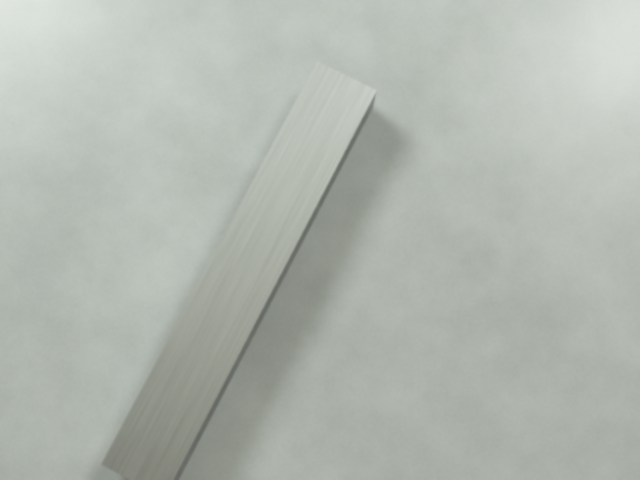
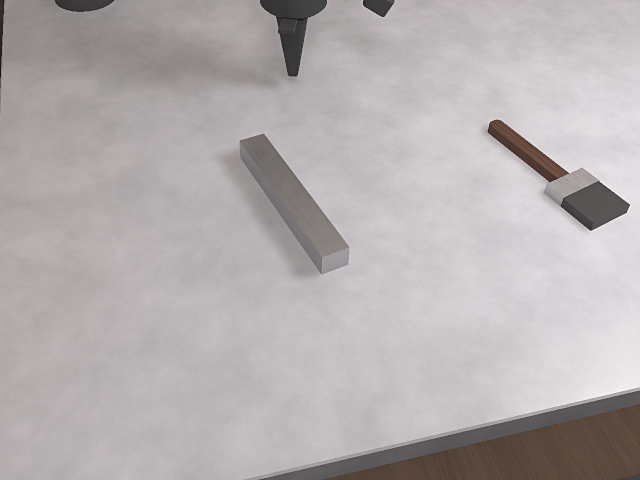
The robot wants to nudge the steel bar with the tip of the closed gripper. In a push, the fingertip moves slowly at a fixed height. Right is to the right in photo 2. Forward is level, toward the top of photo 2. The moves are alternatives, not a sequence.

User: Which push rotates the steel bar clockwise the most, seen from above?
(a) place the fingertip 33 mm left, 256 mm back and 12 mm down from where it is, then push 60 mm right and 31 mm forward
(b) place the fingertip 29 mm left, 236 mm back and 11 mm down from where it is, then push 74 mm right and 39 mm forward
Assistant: (b)

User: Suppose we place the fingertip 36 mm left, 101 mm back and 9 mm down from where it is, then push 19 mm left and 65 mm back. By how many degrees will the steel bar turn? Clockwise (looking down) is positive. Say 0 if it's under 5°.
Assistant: -14

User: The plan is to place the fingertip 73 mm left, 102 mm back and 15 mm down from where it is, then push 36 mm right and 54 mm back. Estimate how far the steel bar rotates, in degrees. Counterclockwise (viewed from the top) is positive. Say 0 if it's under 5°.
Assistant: 0
